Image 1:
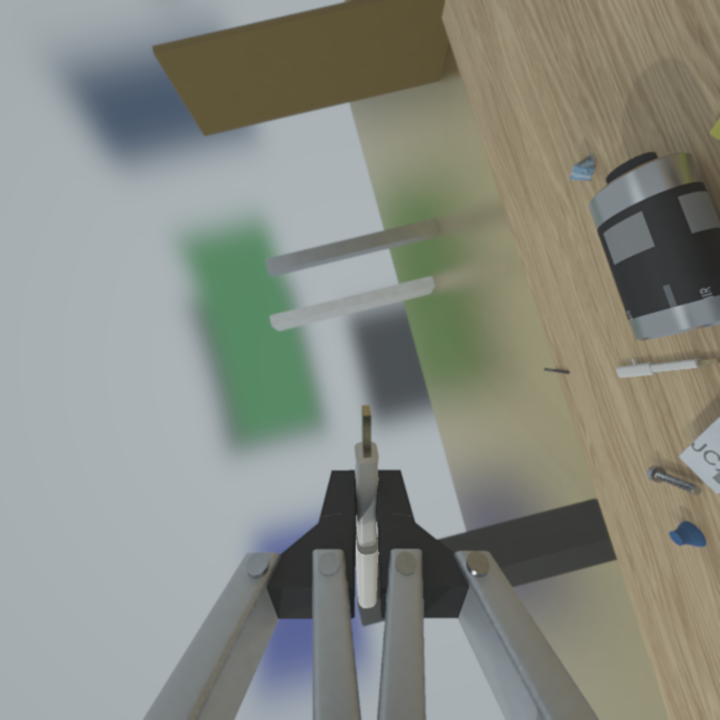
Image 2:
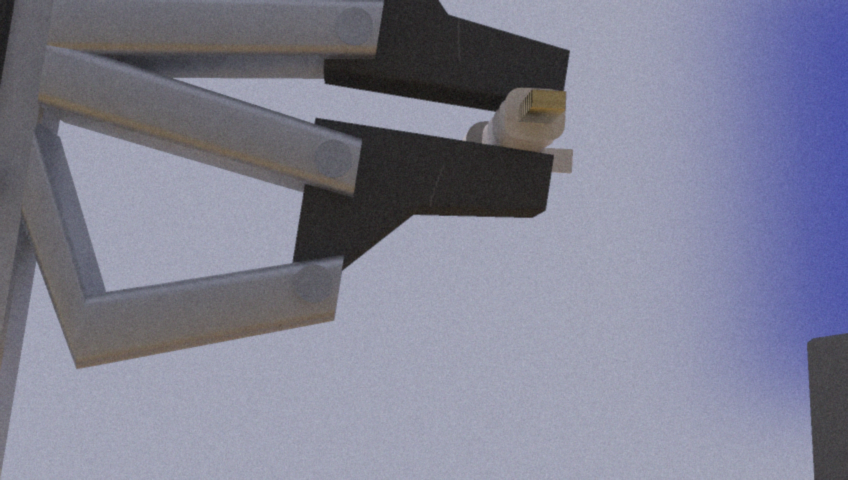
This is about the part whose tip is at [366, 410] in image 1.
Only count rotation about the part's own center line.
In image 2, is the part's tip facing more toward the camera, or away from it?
toward
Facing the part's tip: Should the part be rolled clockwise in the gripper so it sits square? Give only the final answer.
yes
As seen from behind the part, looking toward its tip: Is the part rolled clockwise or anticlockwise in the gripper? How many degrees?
6° clockwise
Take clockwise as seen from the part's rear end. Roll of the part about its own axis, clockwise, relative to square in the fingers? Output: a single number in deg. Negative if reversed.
6
